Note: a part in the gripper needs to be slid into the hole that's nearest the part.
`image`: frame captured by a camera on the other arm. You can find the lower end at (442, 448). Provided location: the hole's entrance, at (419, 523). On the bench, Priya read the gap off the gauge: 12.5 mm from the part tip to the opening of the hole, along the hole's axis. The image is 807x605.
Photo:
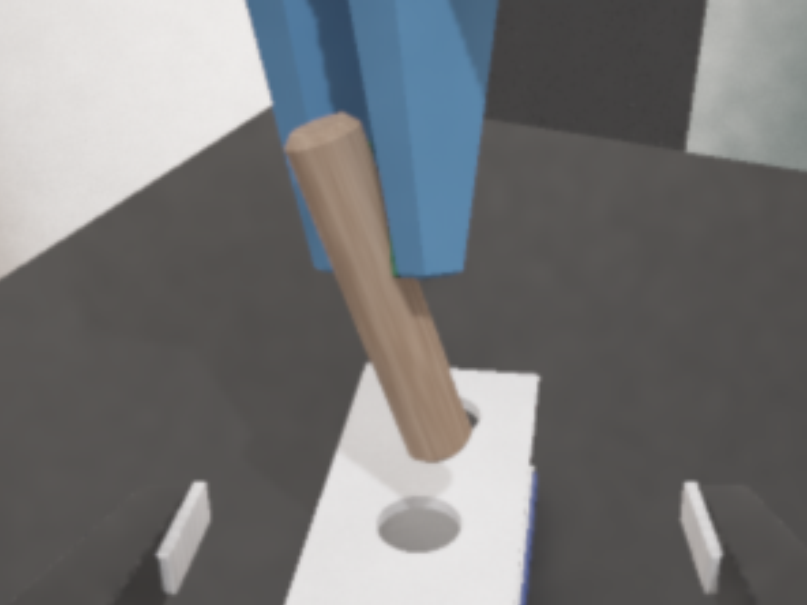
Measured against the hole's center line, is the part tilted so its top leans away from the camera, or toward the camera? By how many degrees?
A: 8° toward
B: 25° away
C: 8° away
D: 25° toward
C
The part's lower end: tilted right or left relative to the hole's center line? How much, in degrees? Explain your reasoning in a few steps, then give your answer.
Lower end at (442, 448)
50 mm back along its center line: (328, 151)
If it were straight, that would be at (440, 149)
The difference has a component of 113.6 px left
At about 7.42 px/mm, that's 113.6 / 7.42 = 15.3 mm
Its top leans asin(15.3 / 50) = 18° that way, so its lower end points right
Final answer: Right, 18°
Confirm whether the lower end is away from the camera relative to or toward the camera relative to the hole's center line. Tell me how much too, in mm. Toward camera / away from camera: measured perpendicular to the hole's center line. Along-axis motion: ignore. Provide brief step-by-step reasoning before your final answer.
Lower end at (442, 448), hole at (419, 523)
Gap along the axis ≈ 12.5 mm
Pushed straight in, it lands at (443, 507)
Its miss has a component of 16.2 px away from the camera
Scale that way ≈ 3.92 px/mm
Offset = 16.2 / 3.92 = 4.1 mm
Final answer: Away, 4.1 mm
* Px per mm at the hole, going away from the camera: 4.0
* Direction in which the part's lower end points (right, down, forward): [0.30, 0.81, 0.51]
